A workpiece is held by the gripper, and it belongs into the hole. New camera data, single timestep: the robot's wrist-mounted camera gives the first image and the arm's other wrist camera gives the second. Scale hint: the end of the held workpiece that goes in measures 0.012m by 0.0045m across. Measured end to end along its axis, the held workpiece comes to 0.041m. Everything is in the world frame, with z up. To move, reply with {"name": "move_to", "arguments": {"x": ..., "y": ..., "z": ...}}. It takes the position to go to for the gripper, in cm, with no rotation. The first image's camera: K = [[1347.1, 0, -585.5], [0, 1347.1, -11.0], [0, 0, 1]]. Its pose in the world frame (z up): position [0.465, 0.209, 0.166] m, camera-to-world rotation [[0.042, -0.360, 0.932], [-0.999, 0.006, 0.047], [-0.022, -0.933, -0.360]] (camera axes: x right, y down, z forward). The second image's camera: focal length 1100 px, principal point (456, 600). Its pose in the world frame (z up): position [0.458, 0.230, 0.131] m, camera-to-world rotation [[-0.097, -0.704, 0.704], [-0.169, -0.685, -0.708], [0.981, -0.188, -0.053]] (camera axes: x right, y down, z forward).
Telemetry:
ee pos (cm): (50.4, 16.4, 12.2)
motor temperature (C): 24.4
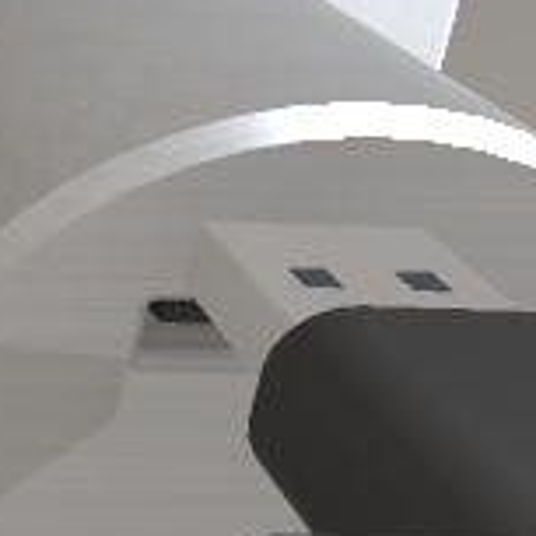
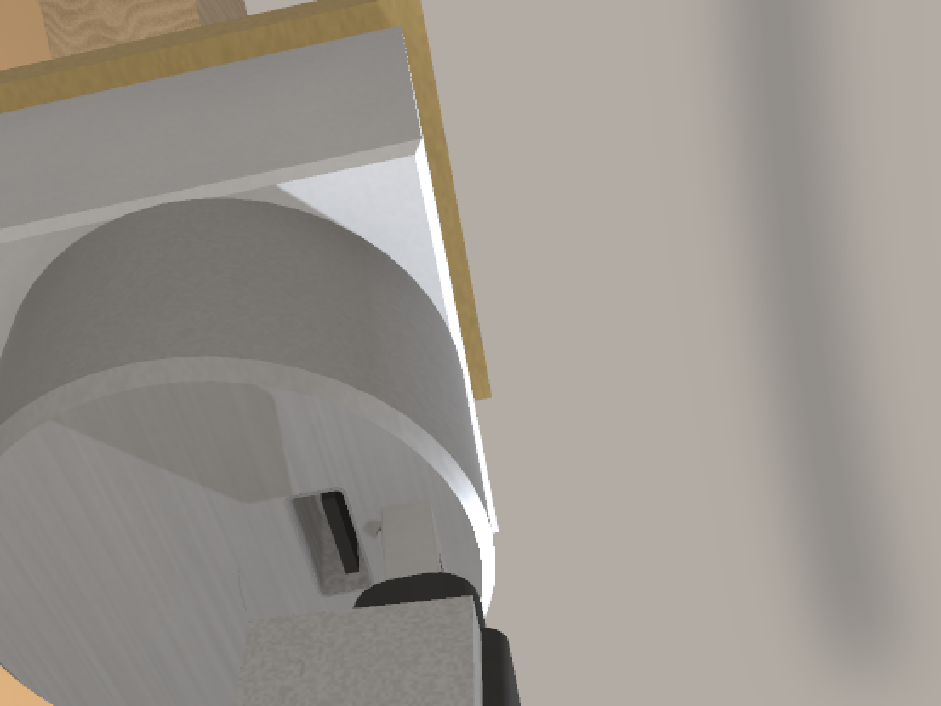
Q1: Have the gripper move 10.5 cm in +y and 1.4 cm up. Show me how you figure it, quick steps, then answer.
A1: Now at (50.4, 16.4, 12.2)
Move by (0.0, 10.5, 1.4)
x: 50.4 + 0.0 = 50.4
y: 16.4 + 10.5 = 26.9
z: 12.2 + 1.4 = 13.6
Answer: {"name": "move_to", "arguments": {"x": 50.4, "y": 26.9, "z": 13.6}}
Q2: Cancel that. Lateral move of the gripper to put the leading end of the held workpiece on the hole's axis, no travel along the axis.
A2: {"name": "move_to", "arguments": {"x": 50.4, "y": 16.3, "z": 11.4}}
